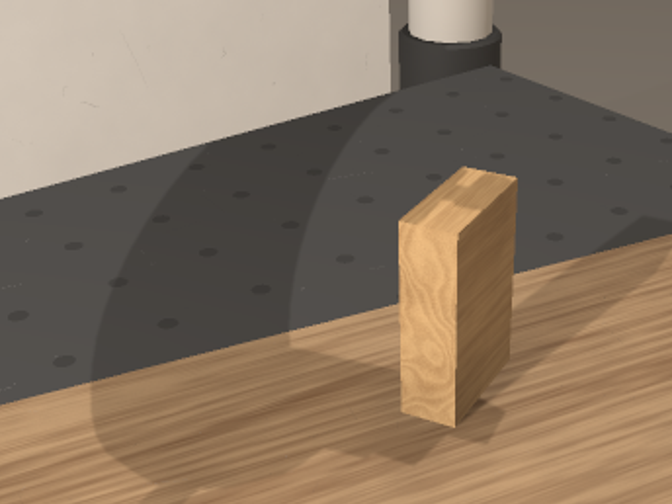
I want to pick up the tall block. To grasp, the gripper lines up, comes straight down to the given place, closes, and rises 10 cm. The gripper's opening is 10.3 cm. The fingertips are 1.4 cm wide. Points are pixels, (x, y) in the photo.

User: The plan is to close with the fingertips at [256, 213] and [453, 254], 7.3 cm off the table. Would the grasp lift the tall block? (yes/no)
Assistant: no
